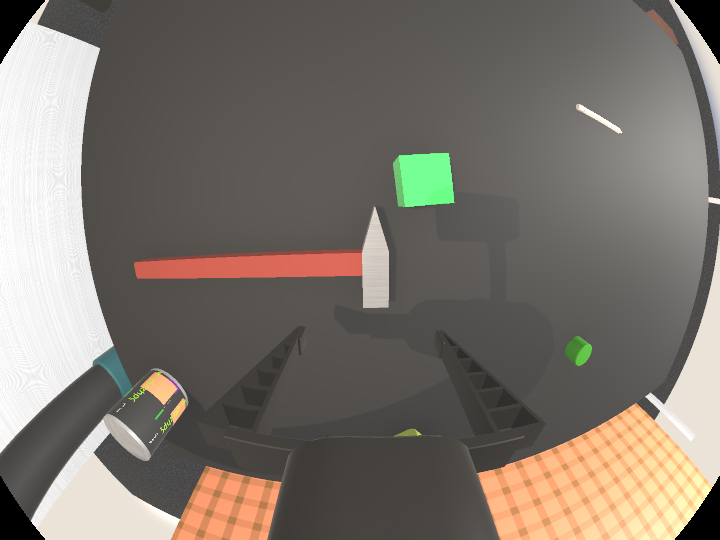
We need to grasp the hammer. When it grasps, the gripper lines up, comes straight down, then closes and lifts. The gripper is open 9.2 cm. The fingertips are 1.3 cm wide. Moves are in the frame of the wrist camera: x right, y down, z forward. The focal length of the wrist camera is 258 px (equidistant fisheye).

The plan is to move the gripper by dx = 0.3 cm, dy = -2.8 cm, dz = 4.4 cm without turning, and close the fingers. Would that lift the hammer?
Yes.

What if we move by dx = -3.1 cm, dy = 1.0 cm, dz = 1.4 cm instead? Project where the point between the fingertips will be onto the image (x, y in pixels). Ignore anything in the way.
(329, 345)

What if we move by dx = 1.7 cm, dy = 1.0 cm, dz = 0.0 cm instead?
(395, 350)

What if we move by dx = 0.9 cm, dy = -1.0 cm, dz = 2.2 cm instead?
(381, 318)
